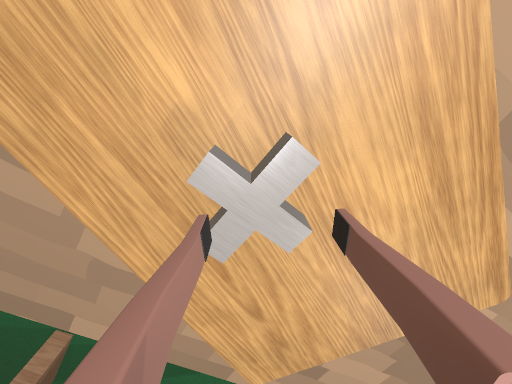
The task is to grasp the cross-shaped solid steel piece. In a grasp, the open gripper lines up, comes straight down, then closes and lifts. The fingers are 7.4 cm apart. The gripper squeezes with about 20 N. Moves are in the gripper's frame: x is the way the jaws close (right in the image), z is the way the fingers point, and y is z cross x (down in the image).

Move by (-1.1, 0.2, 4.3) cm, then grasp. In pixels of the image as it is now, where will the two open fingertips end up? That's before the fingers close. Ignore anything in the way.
(206, 200) and (298, 196)

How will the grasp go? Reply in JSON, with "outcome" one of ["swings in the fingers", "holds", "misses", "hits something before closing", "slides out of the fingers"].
{"outcome": "holds"}

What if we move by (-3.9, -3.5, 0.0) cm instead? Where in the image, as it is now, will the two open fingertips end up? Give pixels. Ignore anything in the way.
(128, 174) and (268, 168)

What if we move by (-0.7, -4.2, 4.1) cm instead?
(203, 146) and (307, 141)

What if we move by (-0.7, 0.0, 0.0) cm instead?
(198, 228) and (322, 223)

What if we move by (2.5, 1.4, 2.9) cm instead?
(252, 222) and (349, 217)
